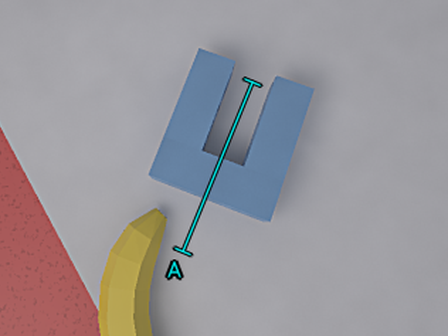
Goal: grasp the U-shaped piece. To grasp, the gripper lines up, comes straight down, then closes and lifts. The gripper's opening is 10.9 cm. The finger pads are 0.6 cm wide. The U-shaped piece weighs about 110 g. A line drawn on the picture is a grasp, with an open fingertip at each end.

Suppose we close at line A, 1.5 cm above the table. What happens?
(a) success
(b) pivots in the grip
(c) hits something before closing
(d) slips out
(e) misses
a
